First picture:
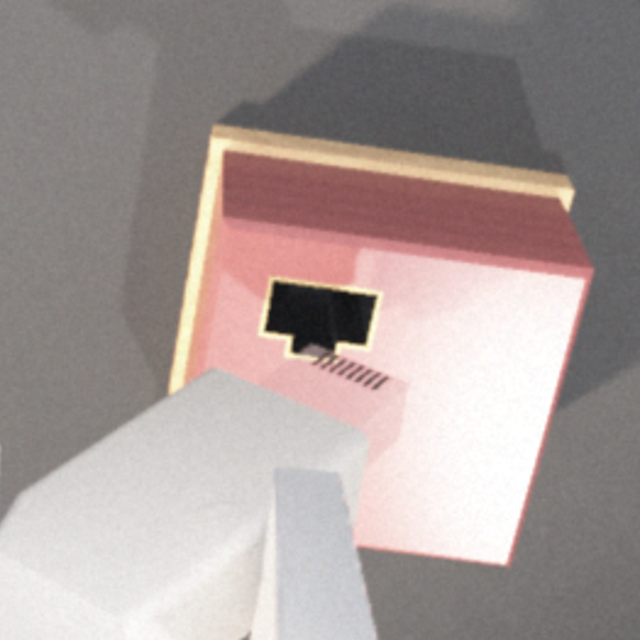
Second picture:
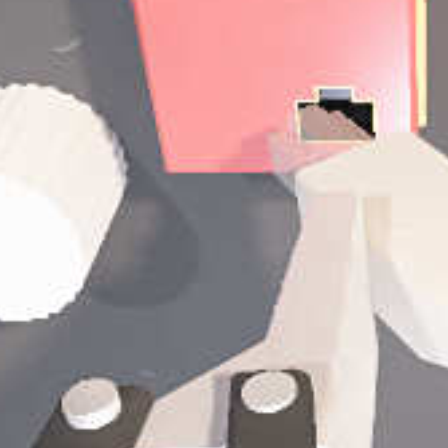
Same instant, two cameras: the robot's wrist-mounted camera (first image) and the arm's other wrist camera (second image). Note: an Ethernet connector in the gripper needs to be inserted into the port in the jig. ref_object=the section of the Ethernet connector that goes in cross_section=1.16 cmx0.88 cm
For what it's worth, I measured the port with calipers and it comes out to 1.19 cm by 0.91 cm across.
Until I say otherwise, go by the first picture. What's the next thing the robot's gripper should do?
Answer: Tilt the Ethernet connector's rear end 32.2° right and 10.5° away from the camera, pivoting on its tip. Turn it 3.1° clockwise, as seen from its rear end. Shift the Ethernet connector 0.3 cm left and 0.3 cm toward the camera. Then guide it straight in.
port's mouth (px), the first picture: (320, 313)
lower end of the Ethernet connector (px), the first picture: (356, 390)
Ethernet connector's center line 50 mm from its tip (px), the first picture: (51, 629)
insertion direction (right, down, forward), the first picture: [0.00, -0.39, 0.92]
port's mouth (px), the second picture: (336, 121)
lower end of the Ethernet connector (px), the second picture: (305, 142)
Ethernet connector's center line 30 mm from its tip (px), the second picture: (416, 236)
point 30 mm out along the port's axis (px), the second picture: (320, 228)
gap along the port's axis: 1.1 cm
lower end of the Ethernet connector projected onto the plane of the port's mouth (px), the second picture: (312, 107)
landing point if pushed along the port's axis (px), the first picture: (349, 337)

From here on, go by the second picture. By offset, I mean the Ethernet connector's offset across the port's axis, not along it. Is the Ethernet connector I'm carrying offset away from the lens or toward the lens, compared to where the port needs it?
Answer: It's offset toward the lens.
